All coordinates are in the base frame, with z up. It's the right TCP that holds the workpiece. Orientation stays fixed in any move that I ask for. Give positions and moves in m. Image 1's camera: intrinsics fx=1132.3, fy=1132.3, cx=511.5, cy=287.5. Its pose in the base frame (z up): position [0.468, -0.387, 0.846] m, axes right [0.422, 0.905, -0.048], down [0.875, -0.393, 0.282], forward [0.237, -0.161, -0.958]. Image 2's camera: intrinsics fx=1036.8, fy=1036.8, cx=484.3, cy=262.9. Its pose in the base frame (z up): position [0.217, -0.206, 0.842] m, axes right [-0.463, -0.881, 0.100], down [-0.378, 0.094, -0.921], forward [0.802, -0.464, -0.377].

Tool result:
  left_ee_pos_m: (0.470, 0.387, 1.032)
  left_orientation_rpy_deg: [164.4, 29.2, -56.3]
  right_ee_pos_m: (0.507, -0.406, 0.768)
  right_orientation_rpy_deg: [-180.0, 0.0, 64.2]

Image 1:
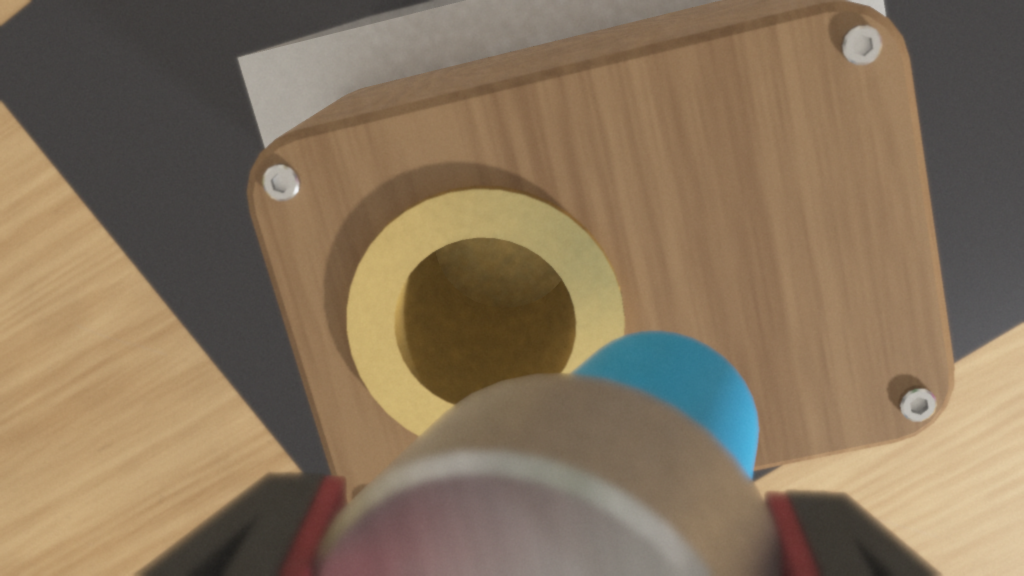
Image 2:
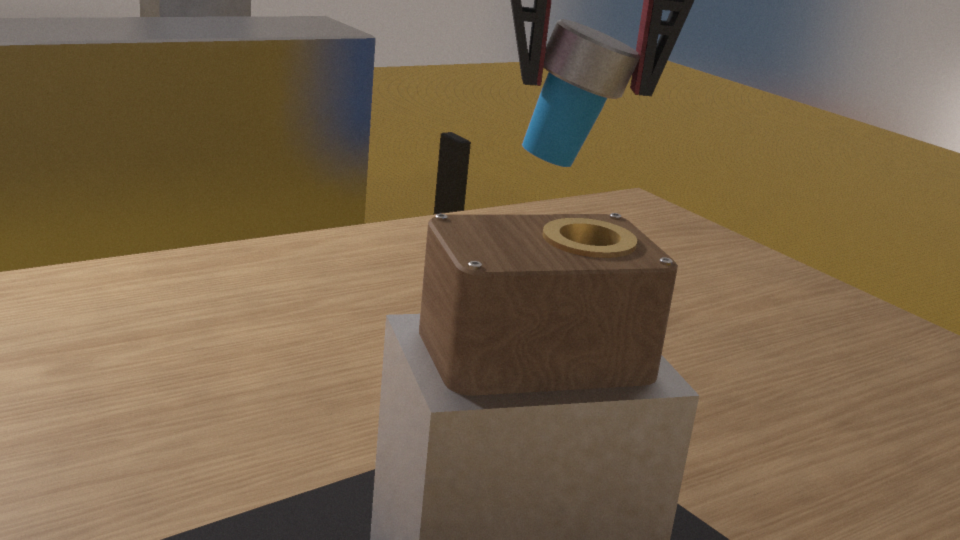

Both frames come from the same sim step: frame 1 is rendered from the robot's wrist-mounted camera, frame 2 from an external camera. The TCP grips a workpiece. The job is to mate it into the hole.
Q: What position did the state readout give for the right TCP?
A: (0.507, -0.406, 0.768)

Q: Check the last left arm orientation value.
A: [164.4, 29.2, -56.3]

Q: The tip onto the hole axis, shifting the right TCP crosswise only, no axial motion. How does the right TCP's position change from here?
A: (-0.008, -0.017, 0.000)

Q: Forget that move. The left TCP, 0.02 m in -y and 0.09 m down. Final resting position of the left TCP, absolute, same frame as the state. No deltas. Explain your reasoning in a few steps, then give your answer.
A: Now at (0.470, 0.387, 1.032)
Move by (0.000, -0.020, -0.090)
x: 0.470 + 0.000 = 0.470
y: 0.387 - 0.020 = 0.367
z: 1.032 - 0.090 = 0.942
Answer: (0.470, 0.367, 0.942)
